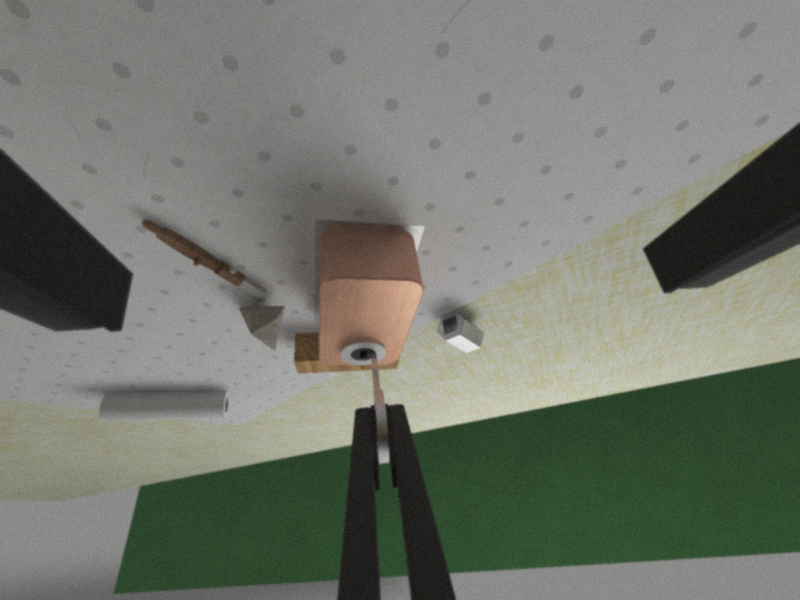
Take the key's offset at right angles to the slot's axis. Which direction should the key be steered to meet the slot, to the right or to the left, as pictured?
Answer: It should be steered to the left.
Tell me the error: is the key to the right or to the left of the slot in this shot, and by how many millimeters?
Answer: To the right, 5.0 millimeters
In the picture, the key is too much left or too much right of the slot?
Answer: Too much right
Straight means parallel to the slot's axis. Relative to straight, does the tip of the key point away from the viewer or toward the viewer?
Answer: away
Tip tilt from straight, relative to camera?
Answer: 14.7° away from the camera.
